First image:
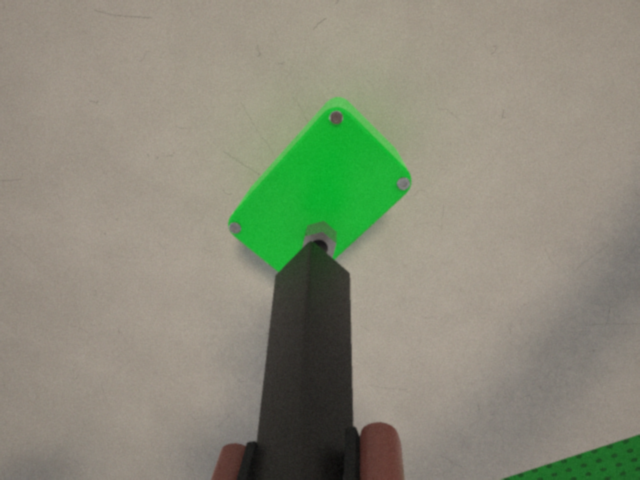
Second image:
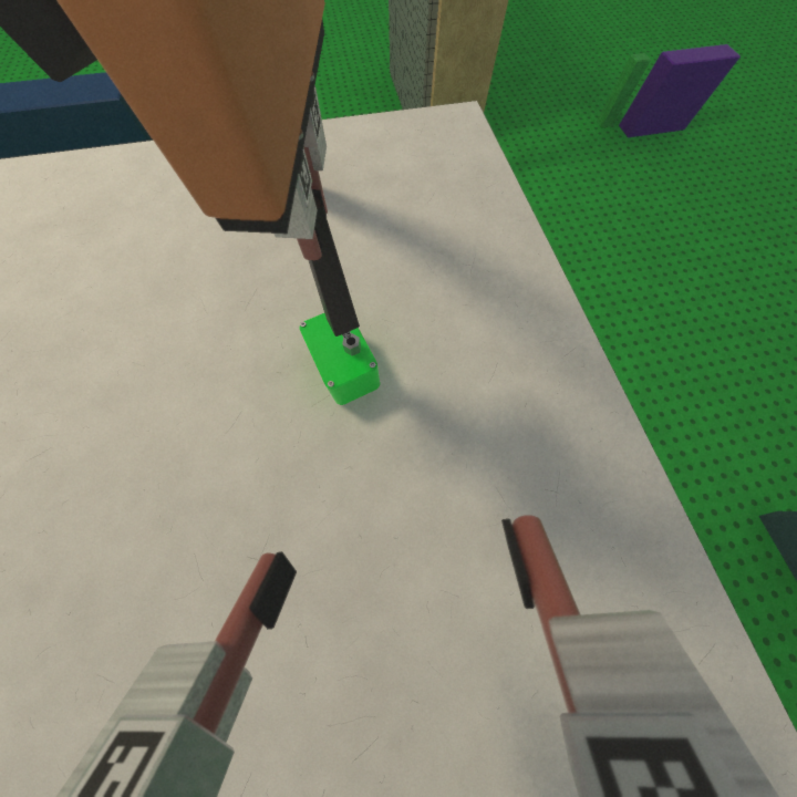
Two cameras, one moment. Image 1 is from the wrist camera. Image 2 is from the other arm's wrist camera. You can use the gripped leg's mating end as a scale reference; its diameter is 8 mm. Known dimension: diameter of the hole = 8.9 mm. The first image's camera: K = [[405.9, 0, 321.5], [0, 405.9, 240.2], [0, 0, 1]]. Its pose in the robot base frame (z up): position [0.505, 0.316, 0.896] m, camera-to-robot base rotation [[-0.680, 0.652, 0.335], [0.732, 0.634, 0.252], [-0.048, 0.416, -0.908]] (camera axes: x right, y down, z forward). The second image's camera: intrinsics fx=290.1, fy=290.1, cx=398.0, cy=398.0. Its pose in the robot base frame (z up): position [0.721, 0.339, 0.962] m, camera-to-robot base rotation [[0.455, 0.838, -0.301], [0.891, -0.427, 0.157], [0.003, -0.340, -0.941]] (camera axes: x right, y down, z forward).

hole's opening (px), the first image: [318, 248]
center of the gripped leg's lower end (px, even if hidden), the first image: [313, 257]
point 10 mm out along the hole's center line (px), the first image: [317, 257]
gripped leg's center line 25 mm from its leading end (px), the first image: [312, 284]
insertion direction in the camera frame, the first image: [0.05, -0.42, 0.91]
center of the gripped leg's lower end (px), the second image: [346, 335]
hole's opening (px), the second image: [350, 341]
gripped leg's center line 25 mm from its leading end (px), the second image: [341, 316]
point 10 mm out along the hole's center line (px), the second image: [349, 335]
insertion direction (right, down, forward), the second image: [0.00, 0.34, 0.94]
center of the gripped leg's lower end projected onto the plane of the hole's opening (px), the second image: [348, 342]
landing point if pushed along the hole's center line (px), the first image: [315, 245]

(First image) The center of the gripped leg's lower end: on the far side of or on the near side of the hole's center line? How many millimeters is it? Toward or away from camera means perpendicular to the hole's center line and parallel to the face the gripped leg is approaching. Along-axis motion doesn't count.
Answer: 1 mm to the near side

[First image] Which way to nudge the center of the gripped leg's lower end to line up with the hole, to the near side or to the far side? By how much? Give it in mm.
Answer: 1 mm to the far side

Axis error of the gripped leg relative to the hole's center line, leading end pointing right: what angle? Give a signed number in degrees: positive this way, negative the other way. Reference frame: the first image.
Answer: -2

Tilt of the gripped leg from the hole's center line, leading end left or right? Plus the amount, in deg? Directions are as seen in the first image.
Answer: 2° left

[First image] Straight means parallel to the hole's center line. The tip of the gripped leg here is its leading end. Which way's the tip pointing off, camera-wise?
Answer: Away from the camera.

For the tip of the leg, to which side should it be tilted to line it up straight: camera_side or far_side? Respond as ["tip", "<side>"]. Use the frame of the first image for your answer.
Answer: ["tip", "camera_side"]

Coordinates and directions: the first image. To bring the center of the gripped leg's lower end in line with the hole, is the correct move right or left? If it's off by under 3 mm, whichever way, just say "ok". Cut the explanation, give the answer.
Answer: ok

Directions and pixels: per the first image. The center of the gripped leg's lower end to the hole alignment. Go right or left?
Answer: right
